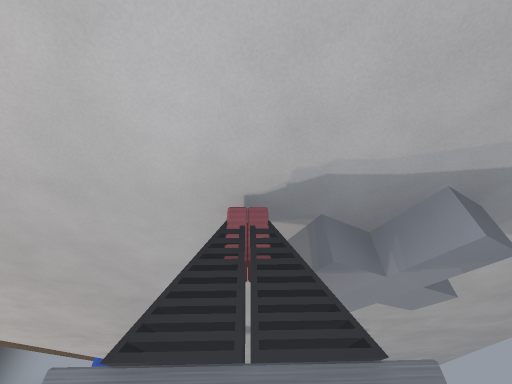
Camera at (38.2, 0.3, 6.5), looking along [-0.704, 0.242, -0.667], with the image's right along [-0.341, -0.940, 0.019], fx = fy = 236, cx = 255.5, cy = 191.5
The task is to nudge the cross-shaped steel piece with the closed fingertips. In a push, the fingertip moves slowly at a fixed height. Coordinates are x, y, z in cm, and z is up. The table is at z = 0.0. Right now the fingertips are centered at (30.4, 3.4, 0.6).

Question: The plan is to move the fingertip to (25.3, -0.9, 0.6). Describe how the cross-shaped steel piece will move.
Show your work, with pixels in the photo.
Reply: The push goes from (247, 220) to (356, 254).
In the photo, it goes mostly right.
The center of mass is at (373, 269). Projected to the push's height, it's at (369, 258).
The push's line passes through the center of mass.
Pushing right, through the center of mass, slides it with almost no turn.
Answer: It slides along with almost no turn.

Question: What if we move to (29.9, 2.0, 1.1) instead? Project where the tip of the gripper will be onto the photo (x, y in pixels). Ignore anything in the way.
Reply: (281, 230)
